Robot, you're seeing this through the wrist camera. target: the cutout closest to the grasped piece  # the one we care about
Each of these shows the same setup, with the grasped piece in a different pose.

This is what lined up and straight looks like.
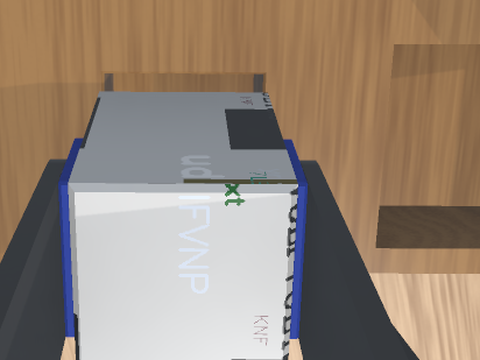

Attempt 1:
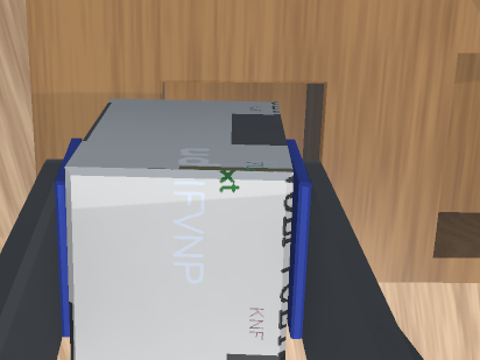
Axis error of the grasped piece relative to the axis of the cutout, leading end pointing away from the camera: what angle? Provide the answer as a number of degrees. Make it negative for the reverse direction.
+6
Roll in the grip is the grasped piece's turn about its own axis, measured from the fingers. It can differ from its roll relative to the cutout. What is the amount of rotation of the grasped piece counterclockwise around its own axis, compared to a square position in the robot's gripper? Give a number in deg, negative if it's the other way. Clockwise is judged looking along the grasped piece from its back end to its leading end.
0
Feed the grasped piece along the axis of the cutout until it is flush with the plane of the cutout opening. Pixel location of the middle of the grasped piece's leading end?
[192, 162]
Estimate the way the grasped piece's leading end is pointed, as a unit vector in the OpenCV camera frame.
[0.06, -0.26, 0.96]
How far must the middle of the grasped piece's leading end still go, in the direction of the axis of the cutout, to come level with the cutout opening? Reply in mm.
7 mm

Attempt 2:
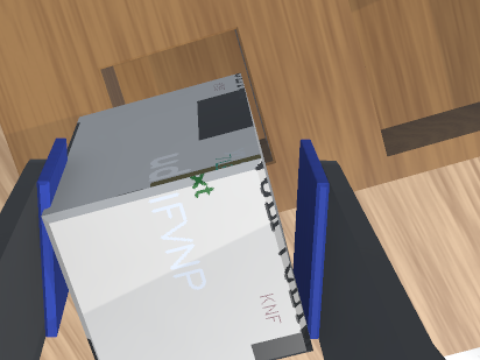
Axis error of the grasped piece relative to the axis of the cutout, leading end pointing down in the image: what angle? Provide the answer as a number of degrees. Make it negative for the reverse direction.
-5
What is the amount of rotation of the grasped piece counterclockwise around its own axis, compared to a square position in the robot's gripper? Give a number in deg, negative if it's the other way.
+16
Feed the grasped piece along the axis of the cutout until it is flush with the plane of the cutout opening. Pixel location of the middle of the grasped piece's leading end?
[184, 130]
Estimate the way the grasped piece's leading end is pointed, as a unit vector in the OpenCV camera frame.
[0.00, -0.34, 0.94]
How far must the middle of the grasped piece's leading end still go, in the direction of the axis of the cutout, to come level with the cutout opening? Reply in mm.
Can't tell exactly from nearly end-on: probably 16 to 33 mm. A look from the side would settle it.

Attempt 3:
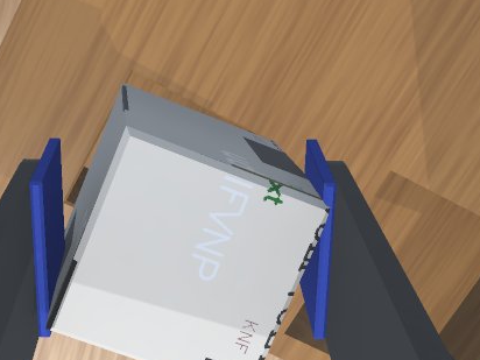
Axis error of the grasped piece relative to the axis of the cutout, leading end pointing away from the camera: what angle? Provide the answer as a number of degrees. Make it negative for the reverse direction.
+8
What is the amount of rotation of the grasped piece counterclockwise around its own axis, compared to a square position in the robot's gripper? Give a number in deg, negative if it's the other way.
-22
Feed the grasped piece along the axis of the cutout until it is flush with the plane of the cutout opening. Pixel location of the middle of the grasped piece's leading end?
[169, 161]
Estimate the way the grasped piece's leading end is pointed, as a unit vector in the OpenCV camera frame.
[-0.08, -0.21, 0.98]
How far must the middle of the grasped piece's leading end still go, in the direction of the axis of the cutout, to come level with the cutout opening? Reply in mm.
12 mm

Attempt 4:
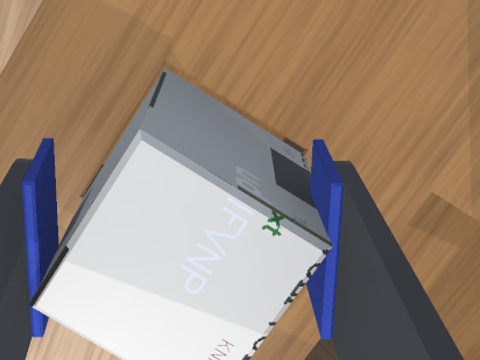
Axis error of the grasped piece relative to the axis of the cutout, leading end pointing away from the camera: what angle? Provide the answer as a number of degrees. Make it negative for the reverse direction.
0
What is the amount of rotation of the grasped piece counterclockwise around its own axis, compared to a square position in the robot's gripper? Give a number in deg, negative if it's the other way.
-32
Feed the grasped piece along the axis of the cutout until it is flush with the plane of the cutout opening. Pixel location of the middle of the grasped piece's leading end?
[192, 172]
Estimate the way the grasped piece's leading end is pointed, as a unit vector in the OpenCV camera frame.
[0.06, -0.27, 0.96]
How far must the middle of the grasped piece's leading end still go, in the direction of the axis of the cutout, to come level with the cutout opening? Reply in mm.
3 mm

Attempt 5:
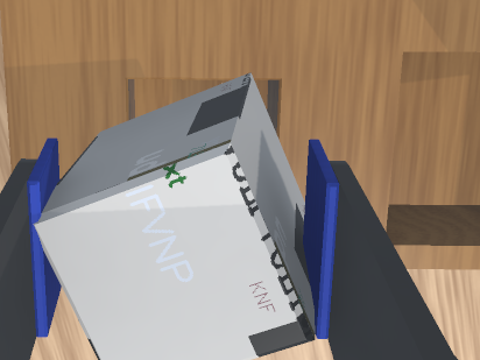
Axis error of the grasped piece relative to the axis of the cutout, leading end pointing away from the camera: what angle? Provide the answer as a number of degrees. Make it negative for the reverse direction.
+3
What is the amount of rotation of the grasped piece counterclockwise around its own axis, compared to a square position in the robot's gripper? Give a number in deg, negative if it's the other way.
+24
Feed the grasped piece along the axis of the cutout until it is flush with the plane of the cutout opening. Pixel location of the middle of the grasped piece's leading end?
[204, 140]
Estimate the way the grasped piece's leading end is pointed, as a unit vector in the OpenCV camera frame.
[0.14, -0.29, 0.95]
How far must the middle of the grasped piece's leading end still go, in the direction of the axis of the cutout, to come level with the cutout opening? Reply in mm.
17 mm
